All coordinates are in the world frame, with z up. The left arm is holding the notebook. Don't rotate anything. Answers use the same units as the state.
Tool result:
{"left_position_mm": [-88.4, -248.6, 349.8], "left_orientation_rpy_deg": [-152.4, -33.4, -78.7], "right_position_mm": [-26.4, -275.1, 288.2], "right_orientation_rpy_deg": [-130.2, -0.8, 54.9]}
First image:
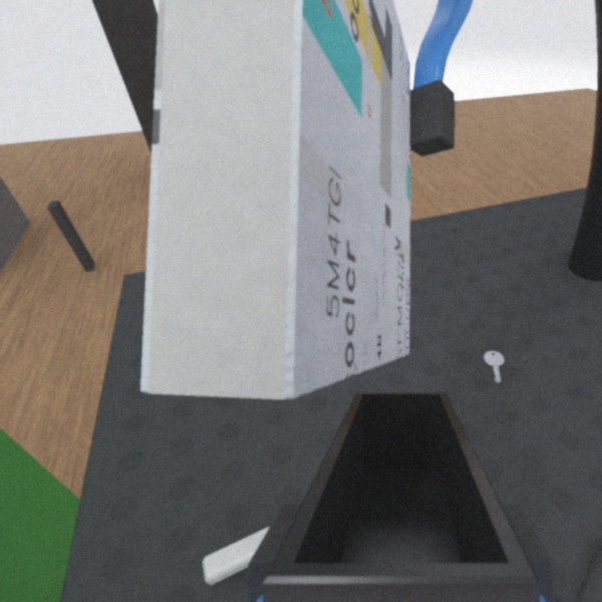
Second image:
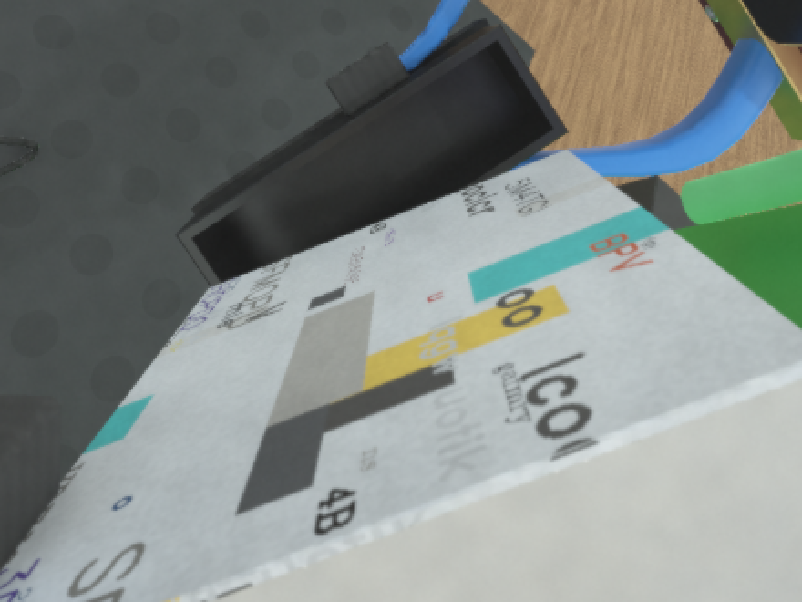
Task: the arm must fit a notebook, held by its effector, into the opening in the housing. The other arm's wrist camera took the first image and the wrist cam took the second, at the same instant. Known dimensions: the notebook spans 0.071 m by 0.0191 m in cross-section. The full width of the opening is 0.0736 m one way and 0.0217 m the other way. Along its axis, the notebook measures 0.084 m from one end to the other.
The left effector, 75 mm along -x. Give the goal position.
[-163.4, -248.6, 349.8]
